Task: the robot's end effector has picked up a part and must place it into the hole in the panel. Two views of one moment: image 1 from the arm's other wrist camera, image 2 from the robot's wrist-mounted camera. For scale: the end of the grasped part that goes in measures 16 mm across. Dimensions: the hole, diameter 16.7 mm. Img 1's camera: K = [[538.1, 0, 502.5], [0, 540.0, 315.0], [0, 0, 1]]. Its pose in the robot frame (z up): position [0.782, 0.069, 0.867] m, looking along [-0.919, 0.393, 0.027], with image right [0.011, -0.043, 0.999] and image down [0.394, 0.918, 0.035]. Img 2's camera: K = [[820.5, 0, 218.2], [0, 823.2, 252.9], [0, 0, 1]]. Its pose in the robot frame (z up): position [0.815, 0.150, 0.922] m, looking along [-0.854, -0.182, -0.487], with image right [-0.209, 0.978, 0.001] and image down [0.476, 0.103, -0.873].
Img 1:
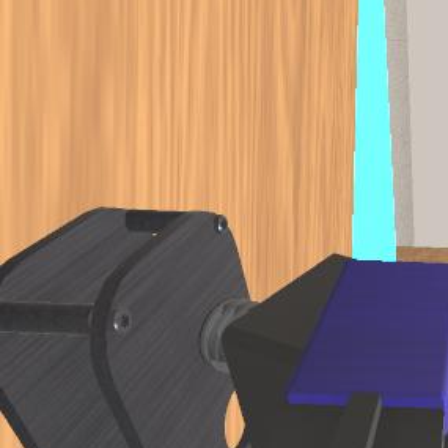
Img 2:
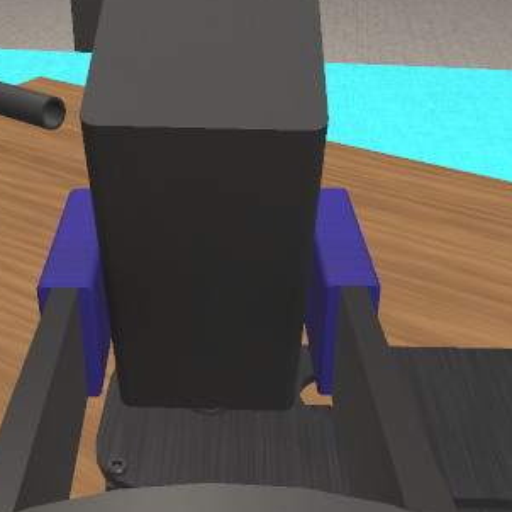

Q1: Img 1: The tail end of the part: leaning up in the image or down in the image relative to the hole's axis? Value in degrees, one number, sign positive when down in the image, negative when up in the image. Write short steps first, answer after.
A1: Leading end at [227, 332]
10 mm back along its center line: [266, 344]
If it were straight, that would be at [275, 334]
The difference has a component of 11.9 px down in the image
At about 4.84 px/mm, that's 11.9 / 4.84 = 2.5 mm
Its tail end leans asin(2.5 / 10) = 14° that way, so its leading end points up in the image
Answer: +14
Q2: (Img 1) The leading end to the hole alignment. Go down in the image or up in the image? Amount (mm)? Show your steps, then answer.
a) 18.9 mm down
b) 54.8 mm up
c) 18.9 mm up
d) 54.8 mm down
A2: Leading end at [227, 332], hole at [241, 417]
Gap along the axis ≈ 4.5 mm
Pushed straight in, it lands at [206, 331]
Its miss has a component of 84.8 px up in the image
Scale that way ≈ 4.48 px/mm
Offset = 84.8 / 4.48 = 18.9 mm
Answer: a
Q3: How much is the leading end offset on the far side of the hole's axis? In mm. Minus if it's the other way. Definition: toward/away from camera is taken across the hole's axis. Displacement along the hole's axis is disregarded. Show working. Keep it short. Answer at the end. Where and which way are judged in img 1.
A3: Img 1: leading end at [227, 332], hole at [241, 417]
Img 2: leading end at [210, 383], hole at [338, 393]
Let g be the gap along the axis, d the offset away from img 1's camera, and s the offset downward in img 1
s ≈ -18.9 mm
In img 1 it looks -4.7 mm out along the axis: 0.92 g + 0.4 d + 0.03 s = -4.7
In img 2 it looks -27.0 mm across the axis (right is positive): 0.53 d + 0.85 s = -27.0
Solving: g = 4.5 mm, d = -20.6 mm
Answer: -20.6
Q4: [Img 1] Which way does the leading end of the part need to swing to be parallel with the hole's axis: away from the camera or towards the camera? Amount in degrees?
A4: towards, 16°
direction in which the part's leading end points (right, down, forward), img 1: [-0.93, -0.24, 0.27]
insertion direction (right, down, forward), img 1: [-1.00, -0.04, -0.03]
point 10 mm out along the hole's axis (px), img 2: [341, 355]
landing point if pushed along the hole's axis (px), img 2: [210, 399]
